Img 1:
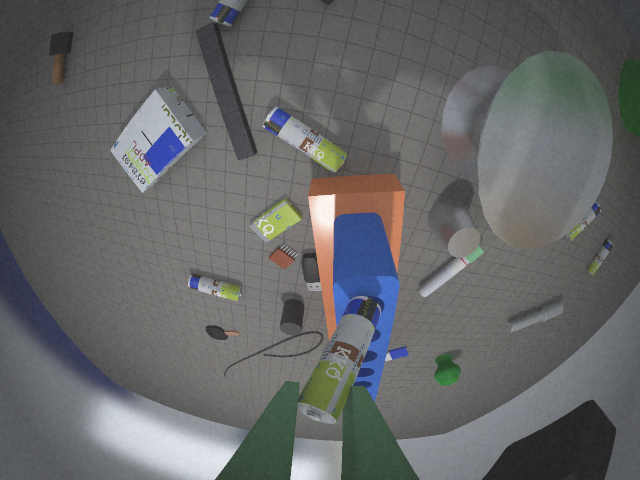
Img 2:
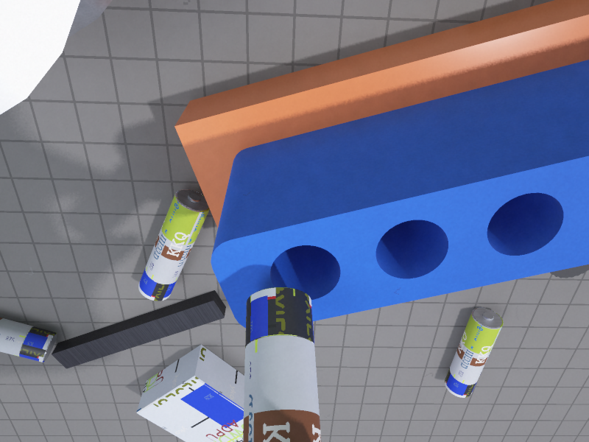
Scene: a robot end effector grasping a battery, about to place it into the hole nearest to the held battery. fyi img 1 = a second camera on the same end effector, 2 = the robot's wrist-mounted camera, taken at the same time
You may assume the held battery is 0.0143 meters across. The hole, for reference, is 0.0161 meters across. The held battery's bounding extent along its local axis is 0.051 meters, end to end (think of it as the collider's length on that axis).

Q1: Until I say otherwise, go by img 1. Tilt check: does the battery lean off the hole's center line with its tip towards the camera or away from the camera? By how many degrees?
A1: Away, 7 degrees
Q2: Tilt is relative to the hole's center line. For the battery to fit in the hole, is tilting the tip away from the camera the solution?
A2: No
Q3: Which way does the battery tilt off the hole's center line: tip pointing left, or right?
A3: Right
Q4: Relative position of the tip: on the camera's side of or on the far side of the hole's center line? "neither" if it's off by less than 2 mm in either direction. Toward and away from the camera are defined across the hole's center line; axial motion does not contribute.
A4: Camera's side
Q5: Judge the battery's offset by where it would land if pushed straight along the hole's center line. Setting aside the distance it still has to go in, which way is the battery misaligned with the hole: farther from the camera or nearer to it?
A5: Nearer
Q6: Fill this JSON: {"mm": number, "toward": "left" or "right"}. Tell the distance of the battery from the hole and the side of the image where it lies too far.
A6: {"mm": 1.0, "toward": "left"}
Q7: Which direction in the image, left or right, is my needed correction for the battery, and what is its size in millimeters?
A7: Right, 1.0 mm
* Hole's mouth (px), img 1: (367, 307)
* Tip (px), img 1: (365, 307)
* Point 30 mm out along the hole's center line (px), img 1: (372, 366)
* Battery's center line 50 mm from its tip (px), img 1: (314, 414)
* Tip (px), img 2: (278, 301)
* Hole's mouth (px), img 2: (305, 274)
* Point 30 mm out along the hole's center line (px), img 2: (313, 385)
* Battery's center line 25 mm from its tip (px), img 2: (281, 423)
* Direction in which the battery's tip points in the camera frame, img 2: [-0.04, -0.80, 0.59]
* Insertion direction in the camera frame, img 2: [-0.02, -0.53, 0.85]
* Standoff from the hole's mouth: 5.4 mm
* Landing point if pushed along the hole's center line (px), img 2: (279, 285)
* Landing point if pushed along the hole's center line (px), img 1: (364, 298)
